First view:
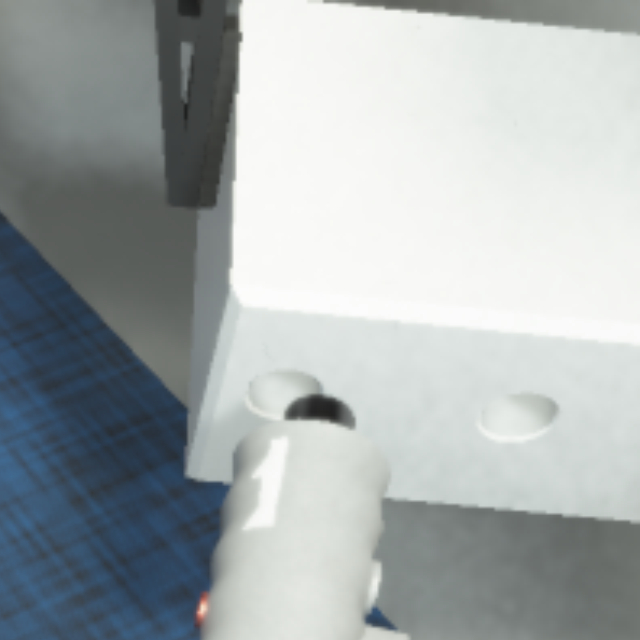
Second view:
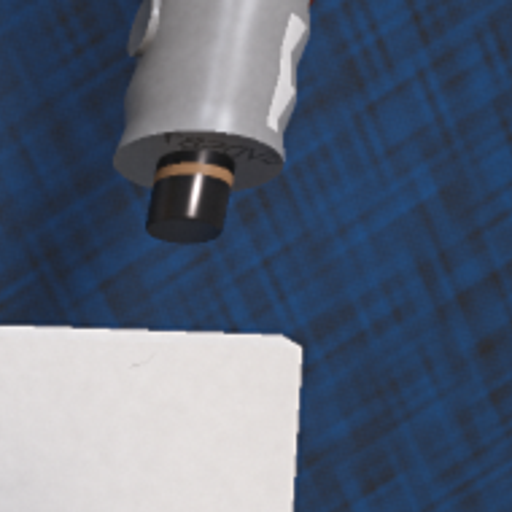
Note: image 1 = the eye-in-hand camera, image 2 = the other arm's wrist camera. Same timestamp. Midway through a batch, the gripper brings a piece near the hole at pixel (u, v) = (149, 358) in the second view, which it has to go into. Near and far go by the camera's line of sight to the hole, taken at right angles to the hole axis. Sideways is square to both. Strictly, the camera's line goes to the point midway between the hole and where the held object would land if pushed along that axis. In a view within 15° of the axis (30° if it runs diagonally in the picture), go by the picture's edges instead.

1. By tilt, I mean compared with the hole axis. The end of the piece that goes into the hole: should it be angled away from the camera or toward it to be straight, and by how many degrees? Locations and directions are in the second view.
Away from the camera, 3°
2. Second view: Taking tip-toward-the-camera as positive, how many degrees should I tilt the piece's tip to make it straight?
-3 degrees
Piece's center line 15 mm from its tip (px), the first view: (298,537)
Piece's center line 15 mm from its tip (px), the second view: (211,82)
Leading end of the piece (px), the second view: (183,232)
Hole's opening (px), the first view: (284,395)
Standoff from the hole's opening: 10.7 mm
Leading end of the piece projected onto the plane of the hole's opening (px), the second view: (177,338)
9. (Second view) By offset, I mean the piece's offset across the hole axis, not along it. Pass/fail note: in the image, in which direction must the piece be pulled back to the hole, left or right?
Left
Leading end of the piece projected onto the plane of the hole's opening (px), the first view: (320,334)
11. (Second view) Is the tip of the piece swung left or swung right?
It's swung left.
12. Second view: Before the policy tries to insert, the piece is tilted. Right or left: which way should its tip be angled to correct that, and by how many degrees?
Right, 8 degrees
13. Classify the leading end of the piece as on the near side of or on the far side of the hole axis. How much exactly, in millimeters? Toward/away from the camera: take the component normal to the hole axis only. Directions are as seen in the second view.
10.6 mm to the near side
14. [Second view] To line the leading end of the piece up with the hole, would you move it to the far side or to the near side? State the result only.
Far side
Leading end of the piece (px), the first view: (319,416)
